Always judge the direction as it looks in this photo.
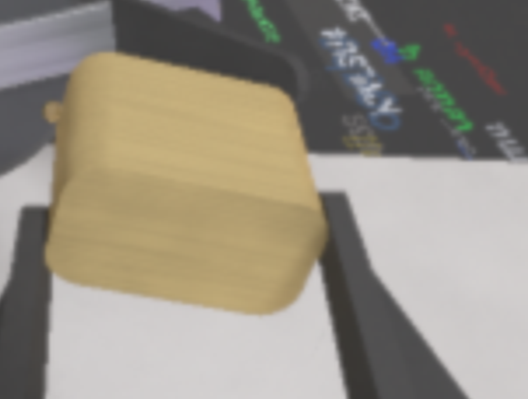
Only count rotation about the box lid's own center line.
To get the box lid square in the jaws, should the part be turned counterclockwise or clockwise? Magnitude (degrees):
counterclockwise, 18°

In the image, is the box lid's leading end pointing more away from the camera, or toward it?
away

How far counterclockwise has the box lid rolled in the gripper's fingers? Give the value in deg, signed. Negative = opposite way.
-18
